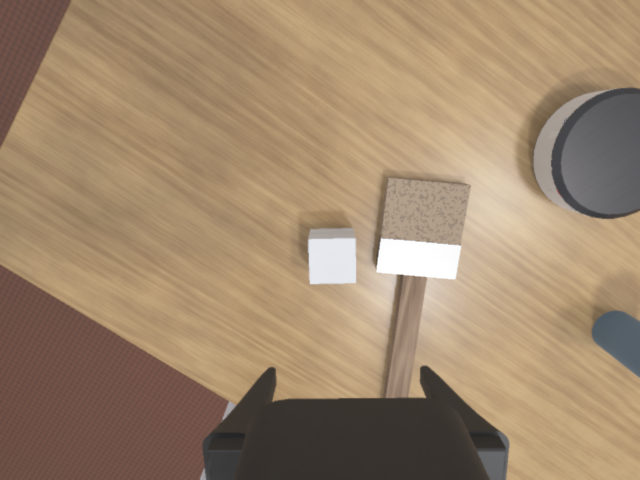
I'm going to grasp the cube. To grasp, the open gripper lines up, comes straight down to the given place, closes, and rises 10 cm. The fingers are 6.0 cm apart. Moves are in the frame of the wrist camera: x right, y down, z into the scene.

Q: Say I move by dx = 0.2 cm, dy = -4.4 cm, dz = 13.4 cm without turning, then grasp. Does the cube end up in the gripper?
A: Yes

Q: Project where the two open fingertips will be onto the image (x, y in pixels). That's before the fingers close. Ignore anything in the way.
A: [297, 257] and [379, 256]

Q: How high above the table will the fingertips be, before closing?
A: 2.0 cm

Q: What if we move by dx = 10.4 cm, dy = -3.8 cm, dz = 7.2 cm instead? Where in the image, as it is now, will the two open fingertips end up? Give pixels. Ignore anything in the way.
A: [464, 273] and [567, 271]

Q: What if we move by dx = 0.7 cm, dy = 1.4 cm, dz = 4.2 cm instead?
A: [297, 377] and [414, 376]

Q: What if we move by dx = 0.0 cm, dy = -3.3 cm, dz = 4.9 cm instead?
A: [285, 285] and [398, 283]

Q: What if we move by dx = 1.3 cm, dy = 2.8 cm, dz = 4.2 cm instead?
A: [309, 403] and [425, 402]
